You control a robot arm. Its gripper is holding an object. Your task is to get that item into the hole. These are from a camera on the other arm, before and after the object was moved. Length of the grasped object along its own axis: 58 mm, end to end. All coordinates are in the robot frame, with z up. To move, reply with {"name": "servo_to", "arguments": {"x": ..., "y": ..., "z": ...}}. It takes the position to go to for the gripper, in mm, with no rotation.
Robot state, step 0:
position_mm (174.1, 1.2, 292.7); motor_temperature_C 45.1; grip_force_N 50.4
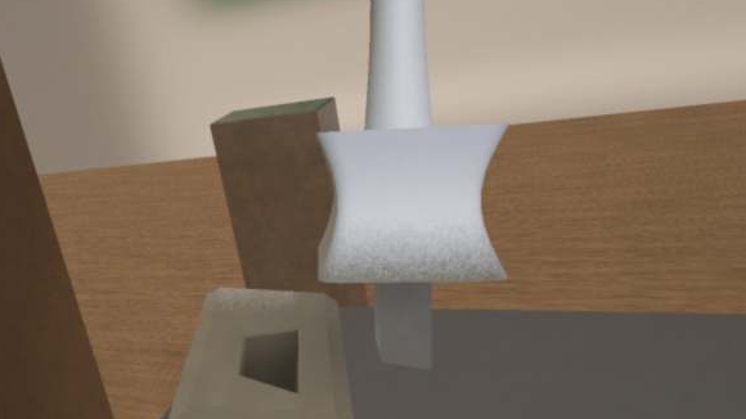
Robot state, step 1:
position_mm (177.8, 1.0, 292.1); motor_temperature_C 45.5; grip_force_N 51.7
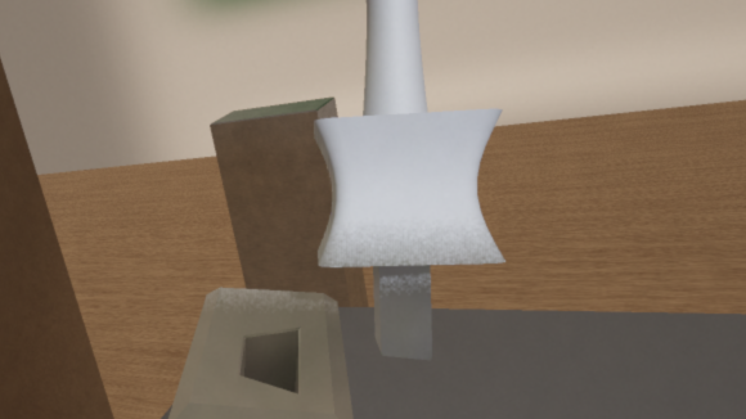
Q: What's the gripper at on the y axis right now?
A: 1.0
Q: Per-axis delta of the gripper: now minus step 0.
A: (3.7, -0.2, -0.6)
